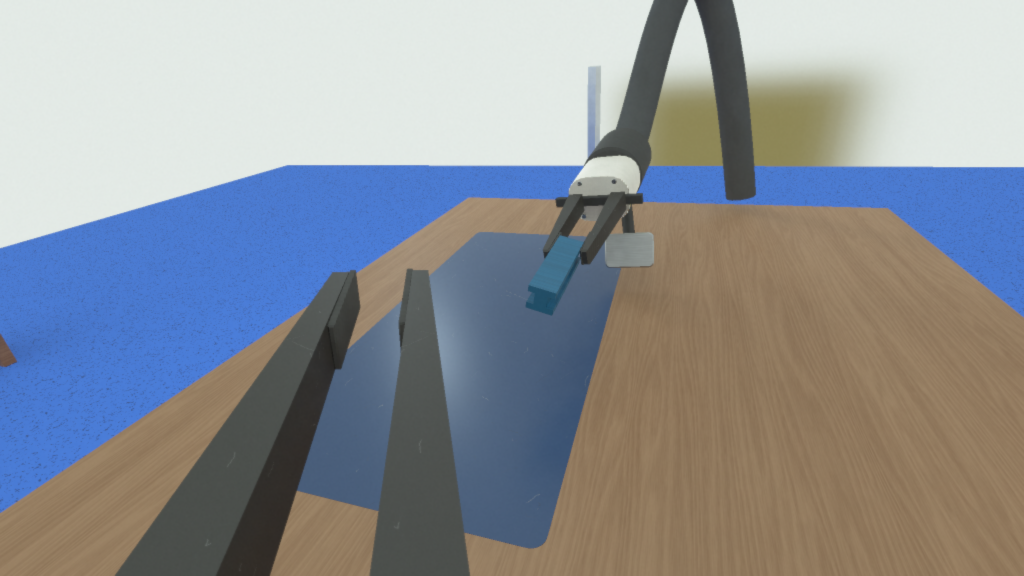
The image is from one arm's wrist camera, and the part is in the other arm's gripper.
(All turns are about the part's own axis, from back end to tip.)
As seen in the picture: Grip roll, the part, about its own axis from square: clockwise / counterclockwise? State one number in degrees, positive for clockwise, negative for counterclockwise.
18
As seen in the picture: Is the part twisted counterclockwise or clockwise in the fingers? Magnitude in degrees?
18° clockwise
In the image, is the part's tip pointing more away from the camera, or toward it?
toward
